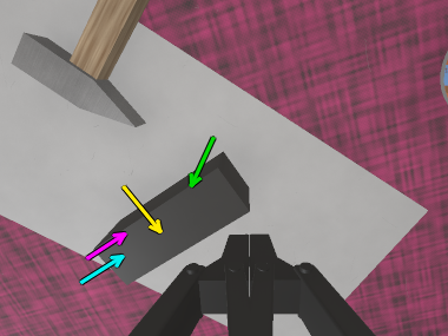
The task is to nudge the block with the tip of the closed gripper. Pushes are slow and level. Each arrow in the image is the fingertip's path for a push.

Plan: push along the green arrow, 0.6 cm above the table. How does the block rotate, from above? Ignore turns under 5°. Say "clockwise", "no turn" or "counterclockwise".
clockwise
